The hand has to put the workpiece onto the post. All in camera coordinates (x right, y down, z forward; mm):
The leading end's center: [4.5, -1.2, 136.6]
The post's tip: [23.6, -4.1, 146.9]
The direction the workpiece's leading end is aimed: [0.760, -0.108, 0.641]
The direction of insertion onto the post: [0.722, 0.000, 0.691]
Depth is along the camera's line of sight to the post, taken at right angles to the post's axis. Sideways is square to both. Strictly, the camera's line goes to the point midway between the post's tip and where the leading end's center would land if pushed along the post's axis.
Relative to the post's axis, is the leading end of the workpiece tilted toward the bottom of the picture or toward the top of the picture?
up
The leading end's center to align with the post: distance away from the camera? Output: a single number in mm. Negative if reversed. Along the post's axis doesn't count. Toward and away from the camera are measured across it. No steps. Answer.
-6
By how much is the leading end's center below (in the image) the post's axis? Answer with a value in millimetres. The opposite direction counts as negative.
+3
